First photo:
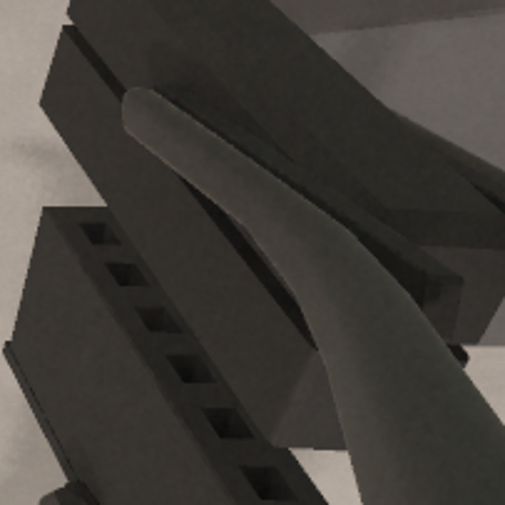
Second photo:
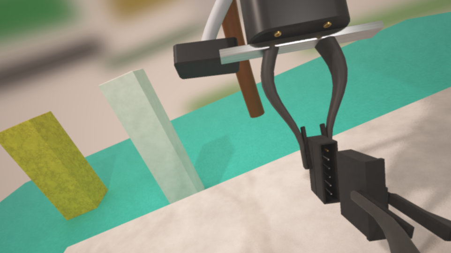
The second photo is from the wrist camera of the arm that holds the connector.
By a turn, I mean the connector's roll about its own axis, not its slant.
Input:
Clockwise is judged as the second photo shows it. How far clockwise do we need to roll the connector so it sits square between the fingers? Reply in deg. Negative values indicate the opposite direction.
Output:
11.4
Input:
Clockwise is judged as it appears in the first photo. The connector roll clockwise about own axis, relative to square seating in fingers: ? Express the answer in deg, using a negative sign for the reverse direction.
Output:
11.4
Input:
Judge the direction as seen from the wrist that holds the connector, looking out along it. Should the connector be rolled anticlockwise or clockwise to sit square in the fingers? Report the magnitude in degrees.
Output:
11.4° clockwise
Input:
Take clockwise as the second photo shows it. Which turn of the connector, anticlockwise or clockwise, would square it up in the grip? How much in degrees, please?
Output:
11.4° clockwise
